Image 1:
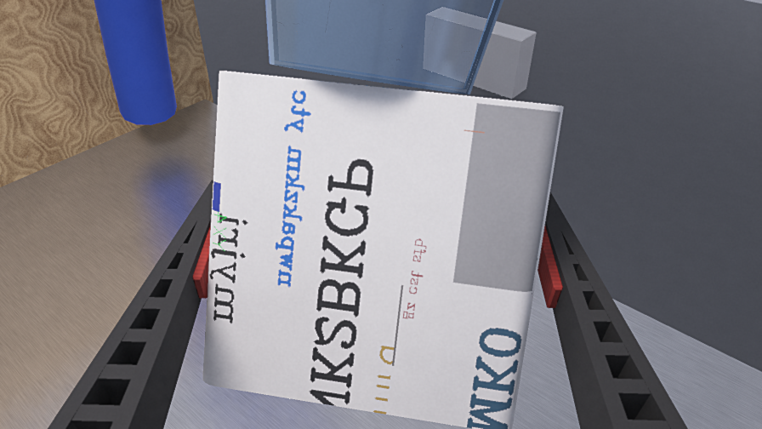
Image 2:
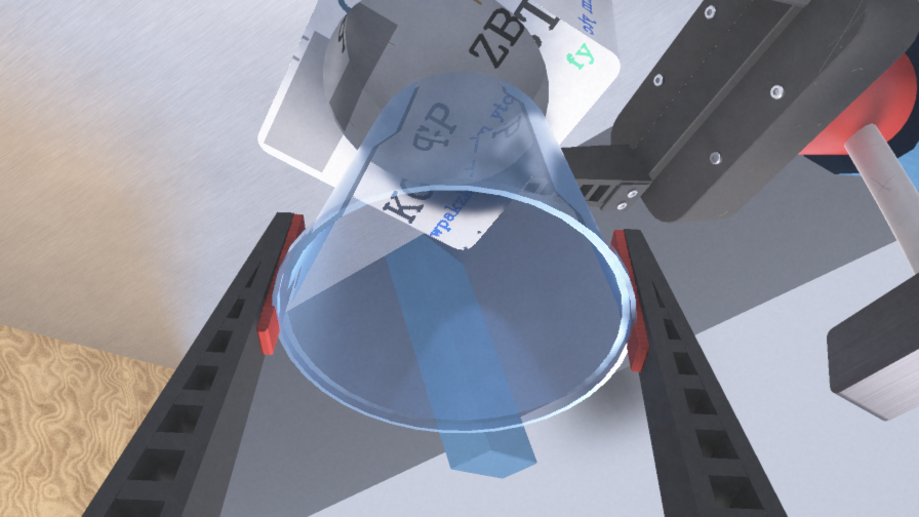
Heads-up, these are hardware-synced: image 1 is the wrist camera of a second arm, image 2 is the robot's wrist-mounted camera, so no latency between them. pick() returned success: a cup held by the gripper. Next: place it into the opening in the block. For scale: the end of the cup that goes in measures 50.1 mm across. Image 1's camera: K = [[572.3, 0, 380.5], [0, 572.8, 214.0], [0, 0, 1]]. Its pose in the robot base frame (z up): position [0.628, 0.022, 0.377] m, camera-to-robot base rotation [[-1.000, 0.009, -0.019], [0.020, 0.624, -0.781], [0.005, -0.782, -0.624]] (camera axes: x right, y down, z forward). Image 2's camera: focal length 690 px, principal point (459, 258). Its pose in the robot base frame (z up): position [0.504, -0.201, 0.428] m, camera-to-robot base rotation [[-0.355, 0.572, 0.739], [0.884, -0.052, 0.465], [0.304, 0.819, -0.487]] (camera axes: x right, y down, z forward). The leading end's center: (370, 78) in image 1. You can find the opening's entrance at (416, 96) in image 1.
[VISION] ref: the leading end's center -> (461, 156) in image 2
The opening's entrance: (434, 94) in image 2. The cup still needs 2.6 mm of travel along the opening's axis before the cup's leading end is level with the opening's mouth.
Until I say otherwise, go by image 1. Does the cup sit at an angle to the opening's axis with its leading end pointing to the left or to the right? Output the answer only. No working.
left
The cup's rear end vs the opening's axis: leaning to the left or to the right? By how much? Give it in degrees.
3 degrees right
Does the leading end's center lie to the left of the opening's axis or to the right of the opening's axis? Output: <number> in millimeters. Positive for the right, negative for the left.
-12.5
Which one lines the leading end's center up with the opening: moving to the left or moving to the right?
right
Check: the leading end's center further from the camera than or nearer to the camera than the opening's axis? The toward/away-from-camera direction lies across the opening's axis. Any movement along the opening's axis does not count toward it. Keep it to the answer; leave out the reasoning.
nearer
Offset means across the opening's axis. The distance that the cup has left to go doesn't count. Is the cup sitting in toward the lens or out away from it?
in
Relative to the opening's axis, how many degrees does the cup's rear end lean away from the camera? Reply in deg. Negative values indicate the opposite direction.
-4
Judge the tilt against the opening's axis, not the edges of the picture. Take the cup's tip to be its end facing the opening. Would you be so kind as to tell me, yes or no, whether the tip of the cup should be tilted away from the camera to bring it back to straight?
No
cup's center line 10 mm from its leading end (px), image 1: (376, 37)
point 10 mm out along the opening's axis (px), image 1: (421, 58)
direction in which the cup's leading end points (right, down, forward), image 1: [-0.15, 0.96, 0.24]
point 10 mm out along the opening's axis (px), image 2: (429, 114)
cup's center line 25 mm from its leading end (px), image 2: (459, 213)
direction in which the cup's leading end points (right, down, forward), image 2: [0.03, -0.67, 0.74]
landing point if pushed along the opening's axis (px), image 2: (462, 151)
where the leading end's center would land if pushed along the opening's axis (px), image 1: (369, 89)
